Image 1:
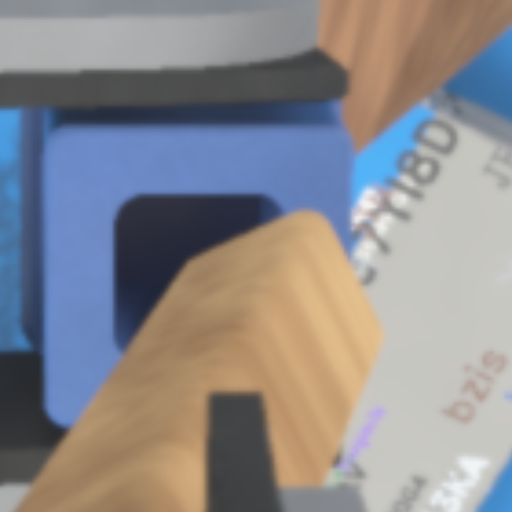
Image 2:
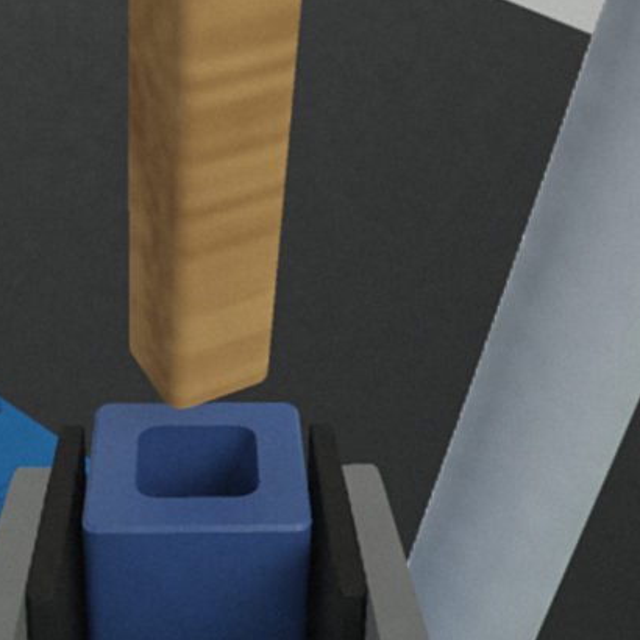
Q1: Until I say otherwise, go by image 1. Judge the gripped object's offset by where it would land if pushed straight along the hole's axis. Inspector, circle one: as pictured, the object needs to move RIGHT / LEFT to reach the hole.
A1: Left

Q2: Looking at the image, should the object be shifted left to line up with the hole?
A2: Yes

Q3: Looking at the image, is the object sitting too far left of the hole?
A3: No

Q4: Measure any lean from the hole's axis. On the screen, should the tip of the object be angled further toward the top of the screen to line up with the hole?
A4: No

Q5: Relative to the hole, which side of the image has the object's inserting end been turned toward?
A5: Right

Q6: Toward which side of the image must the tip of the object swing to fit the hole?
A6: Left

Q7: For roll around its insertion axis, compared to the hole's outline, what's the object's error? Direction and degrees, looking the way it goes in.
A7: Counterclockwise 27°

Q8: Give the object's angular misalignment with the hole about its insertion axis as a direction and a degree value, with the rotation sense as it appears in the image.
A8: anticlockwise 27 deg

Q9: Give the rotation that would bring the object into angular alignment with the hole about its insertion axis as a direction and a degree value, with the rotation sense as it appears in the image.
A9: clockwise 27 deg
